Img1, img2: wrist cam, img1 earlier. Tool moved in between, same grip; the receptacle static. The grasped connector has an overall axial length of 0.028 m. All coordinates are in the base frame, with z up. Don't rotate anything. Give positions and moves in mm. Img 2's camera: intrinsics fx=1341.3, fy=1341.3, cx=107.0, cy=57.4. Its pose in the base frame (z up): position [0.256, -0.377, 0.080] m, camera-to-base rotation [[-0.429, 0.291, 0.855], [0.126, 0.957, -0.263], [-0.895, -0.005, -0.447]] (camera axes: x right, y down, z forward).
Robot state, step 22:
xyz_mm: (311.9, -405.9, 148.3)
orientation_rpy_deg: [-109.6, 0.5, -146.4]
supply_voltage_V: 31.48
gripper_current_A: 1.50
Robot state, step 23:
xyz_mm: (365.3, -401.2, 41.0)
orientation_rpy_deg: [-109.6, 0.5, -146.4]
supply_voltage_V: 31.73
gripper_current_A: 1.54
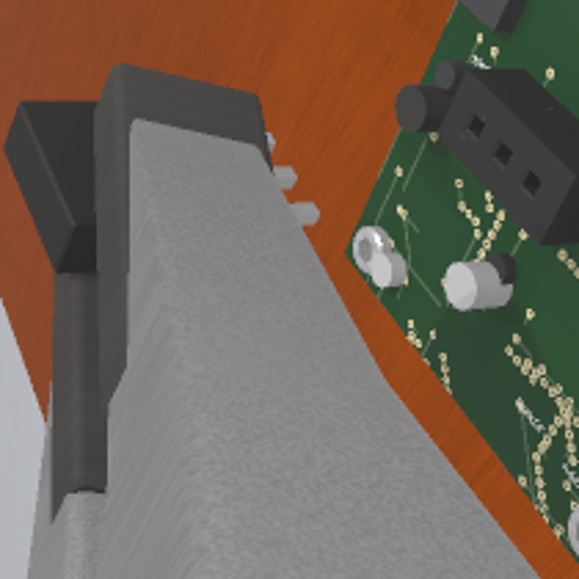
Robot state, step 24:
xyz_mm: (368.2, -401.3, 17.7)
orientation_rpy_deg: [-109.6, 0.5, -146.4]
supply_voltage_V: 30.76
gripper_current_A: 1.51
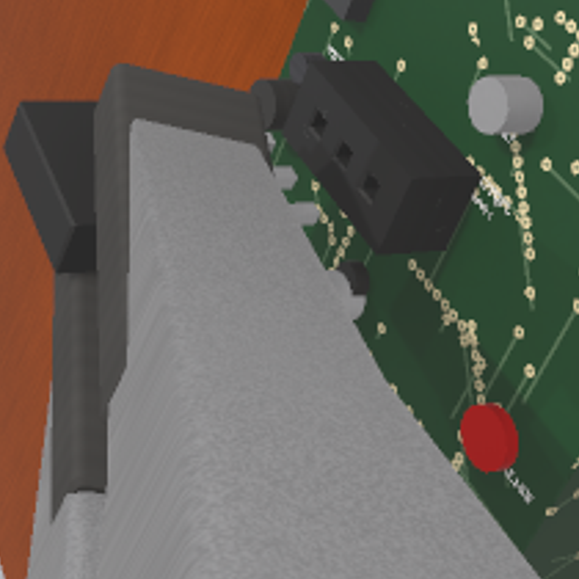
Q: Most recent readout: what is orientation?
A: [-109.6, 0.5, -146.4]
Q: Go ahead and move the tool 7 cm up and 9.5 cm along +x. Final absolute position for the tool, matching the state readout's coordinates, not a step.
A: (463.2, -401.3, 87.7)
